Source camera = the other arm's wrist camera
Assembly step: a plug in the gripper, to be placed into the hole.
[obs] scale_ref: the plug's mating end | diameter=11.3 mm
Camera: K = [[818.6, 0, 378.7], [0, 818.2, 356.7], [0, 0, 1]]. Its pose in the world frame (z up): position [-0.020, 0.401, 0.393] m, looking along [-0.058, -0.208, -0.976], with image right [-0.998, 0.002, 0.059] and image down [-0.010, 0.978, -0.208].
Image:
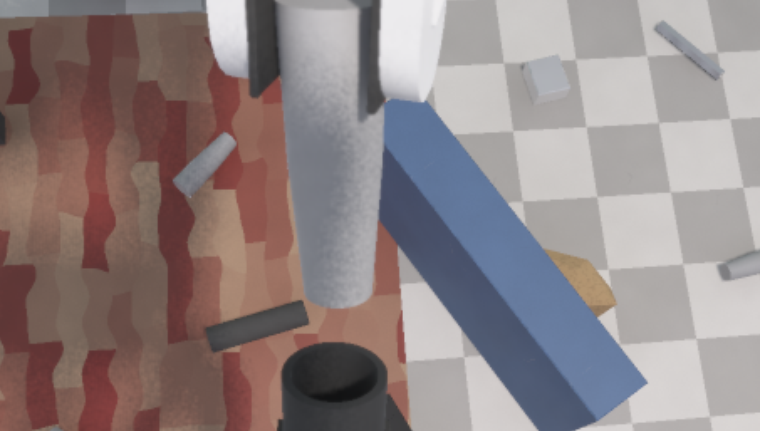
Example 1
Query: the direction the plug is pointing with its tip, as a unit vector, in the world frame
[-0.03, 0.68, -0.73]
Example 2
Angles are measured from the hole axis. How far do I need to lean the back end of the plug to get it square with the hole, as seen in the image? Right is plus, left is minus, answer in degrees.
2°
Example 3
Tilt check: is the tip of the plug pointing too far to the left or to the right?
right
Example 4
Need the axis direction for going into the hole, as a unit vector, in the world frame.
[0.00, 0.65, -0.76]
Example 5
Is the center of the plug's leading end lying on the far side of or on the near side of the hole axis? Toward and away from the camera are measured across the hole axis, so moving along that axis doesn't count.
far side
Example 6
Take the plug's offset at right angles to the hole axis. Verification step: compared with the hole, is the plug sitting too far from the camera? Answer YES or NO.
YES
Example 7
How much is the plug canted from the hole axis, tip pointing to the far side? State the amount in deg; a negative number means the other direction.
-3
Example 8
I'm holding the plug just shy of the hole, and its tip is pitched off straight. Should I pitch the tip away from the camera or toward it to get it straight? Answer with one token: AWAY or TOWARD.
AWAY
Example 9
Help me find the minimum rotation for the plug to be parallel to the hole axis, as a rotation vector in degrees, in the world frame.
[-3, -1, -1]
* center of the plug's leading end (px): (338, 290)
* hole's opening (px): (334, 373)
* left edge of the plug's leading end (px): (304, 291)
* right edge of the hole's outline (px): (378, 374)
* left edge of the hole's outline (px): (290, 373)
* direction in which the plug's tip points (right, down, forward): [-0.01, 0.82, 0.57]
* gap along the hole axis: 12.8 mm
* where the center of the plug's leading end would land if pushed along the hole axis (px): (337, 366)
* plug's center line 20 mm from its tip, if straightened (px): (340, 146)
